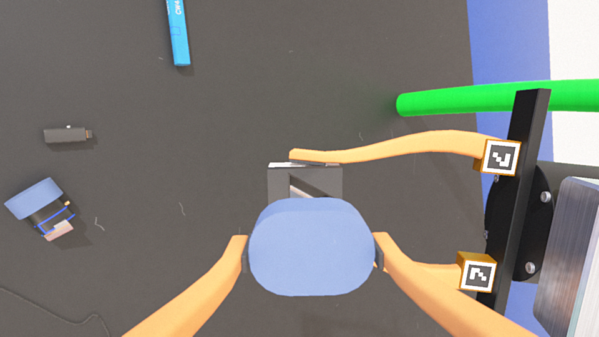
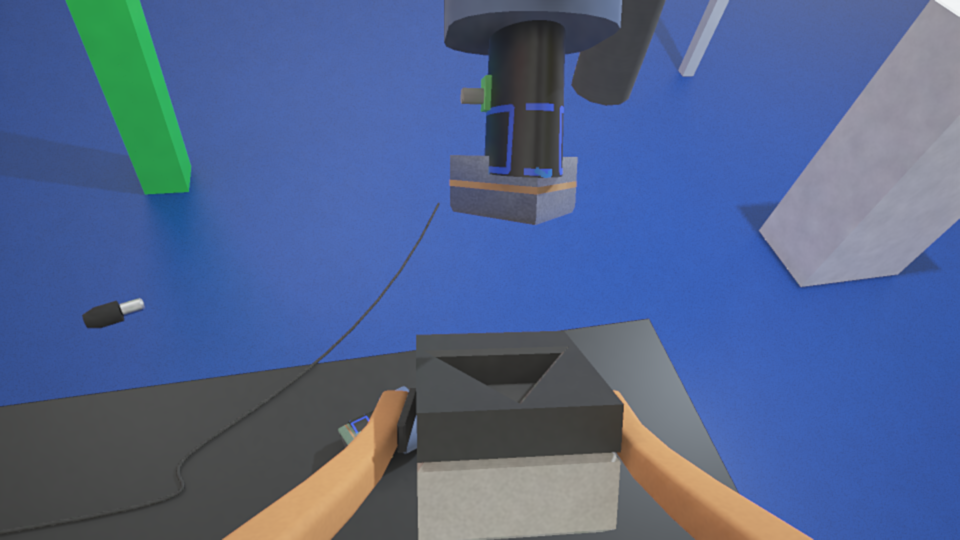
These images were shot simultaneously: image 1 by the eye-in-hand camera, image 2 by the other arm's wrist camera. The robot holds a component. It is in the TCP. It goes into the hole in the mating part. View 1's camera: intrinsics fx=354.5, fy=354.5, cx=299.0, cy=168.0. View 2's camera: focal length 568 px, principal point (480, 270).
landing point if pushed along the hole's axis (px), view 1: (305, 196)
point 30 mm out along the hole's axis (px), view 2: (507, 203)
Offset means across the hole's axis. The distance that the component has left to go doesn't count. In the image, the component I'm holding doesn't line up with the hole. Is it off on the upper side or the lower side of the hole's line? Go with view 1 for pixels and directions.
upper
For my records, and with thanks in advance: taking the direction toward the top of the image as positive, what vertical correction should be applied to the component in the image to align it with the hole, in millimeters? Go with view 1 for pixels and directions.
-2 mm
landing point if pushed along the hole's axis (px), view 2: (516, 363)
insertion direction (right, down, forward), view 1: [-0.01, -0.16, 0.99]
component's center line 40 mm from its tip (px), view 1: (310, 246)
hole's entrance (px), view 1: (305, 200)
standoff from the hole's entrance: 28 mm
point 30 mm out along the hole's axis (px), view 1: (307, 218)
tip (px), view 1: (307, 211)
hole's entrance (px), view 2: (504, 364)
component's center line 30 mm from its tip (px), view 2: (525, 35)
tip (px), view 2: (519, 215)
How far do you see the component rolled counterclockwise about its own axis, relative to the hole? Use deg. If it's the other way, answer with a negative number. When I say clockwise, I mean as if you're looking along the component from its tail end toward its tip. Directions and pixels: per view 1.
0
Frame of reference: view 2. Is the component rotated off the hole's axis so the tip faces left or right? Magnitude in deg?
0°
